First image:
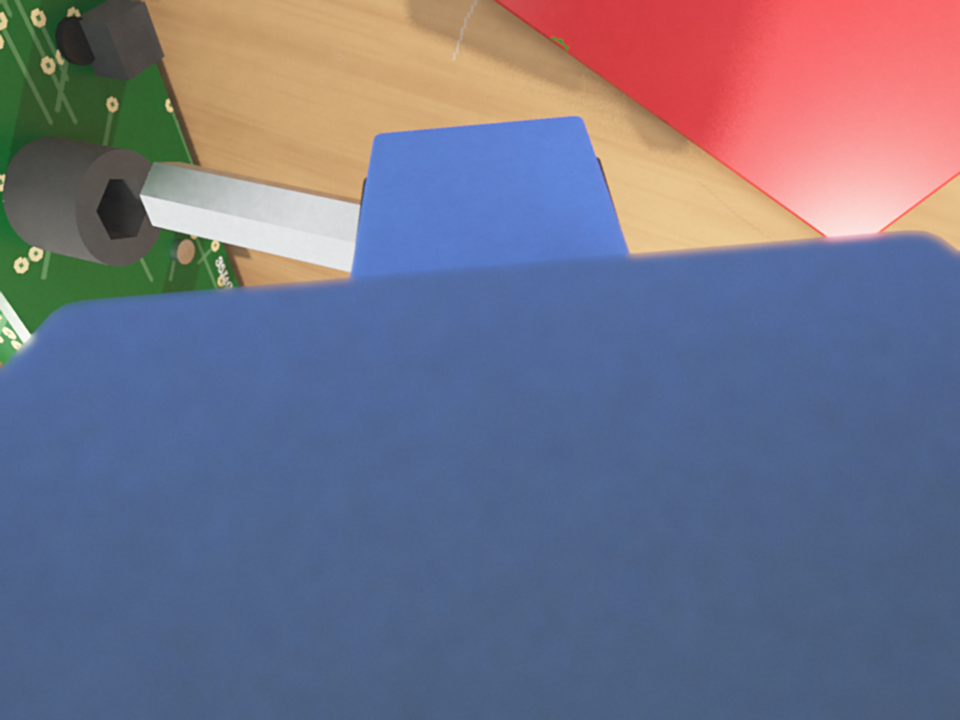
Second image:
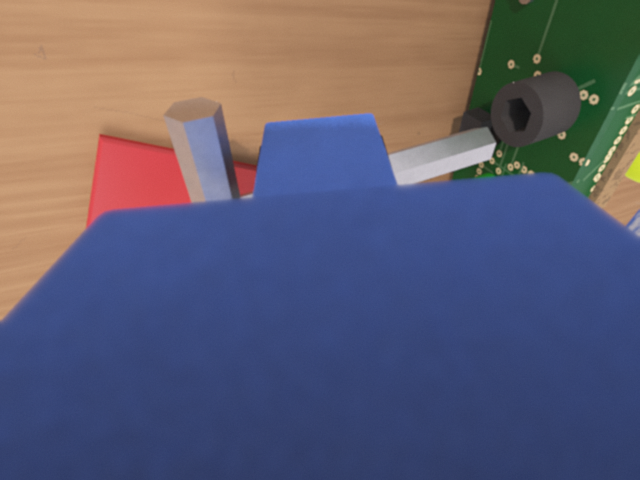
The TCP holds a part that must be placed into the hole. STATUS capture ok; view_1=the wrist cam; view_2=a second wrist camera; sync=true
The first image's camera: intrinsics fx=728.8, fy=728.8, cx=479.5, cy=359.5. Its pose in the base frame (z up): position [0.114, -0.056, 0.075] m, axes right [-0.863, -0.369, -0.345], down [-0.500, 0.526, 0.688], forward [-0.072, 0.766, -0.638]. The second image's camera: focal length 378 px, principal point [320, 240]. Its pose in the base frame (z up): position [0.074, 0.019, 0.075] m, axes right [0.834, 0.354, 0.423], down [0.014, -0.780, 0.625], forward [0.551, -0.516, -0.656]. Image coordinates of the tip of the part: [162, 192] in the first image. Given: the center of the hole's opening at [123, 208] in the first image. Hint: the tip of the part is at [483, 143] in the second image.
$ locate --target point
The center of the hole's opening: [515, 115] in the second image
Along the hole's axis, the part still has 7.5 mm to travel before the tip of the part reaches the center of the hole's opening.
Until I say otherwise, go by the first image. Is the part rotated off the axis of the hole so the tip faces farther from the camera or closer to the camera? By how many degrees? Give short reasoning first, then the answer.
Tip at [162, 192]
20 mm back along its center line: [330, 229]
If it were straight, that would be at [329, 224]
The difference has a component of 1.9 px farther from the camera
At about 5.07 px/mm, that's 1.9 / 5.07 = 0.4 mm
Its back end leans asin(0.4 / 20) = 1° that way, so its tip points closer to the camera
Final answer: Closer, 1 deg
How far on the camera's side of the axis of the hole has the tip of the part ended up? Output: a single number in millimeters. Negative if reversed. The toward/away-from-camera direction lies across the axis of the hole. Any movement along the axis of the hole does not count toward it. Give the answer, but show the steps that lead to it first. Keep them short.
The first image: tip at [162, 192], hole at [123, 208]
The second image: tip at [483, 143], hole at [515, 115]
Let g be the gap along the axis, d the offset away from the first image's camera, and s the offset downward in the first image
s ≈ -2.6 mm
In the first image it looks 3.4 mm out along the axis: 0.73 g + 0.68 d + 0.01 s = 3.4
In the second image it looks 3.5 mm across the axis (down is positive): -0.98 d - 0.19 s = 3.5
Solving: g = 7.6 mm, d = -3.1 mm
Final answer: 3.1
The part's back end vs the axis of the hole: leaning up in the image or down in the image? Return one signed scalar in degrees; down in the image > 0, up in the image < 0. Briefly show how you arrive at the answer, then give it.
Tip at [162, 192]
20 mm back along its center line: [330, 229]
If it were straight, that would be at [329, 224]
The difference has a component of 4.9 px down in the image
At about 10.24 px/mm, that's 4.9 / 10.24 = 0.5 mm
Its back end leans asin(0.5 / 20) = 1° that way, so its tip points up in the image
Final answer: 1
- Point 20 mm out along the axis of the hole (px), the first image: [276, 239]
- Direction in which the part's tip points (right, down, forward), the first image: [-0.94, -0.24, 0.25]
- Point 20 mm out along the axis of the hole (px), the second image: [436, 140]
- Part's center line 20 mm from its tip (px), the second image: [403, 167]
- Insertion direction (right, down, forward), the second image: [0.90, -0.33, 0.27]
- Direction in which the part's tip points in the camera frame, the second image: [0.91, -0.31, 0.29]
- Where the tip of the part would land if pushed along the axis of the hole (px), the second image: [511, 133]
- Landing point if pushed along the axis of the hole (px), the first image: [105, 181]
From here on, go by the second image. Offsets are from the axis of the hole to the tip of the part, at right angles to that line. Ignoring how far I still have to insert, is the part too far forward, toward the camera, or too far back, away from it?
It's too far back.
